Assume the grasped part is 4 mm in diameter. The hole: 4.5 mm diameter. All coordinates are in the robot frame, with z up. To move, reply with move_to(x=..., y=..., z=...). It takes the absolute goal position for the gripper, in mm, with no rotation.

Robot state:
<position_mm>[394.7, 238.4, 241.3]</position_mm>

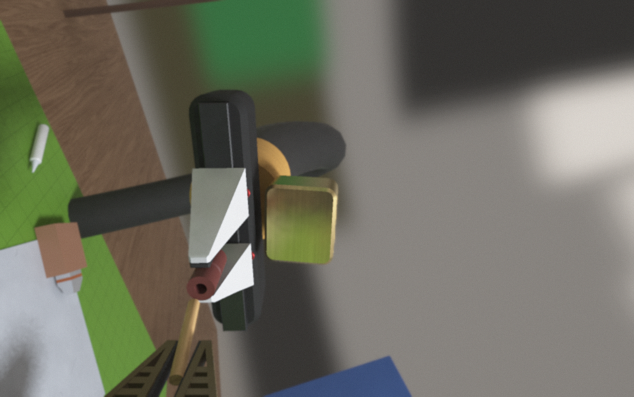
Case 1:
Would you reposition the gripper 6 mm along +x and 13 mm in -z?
move_to(x=400.7, y=238.4, z=228.3)
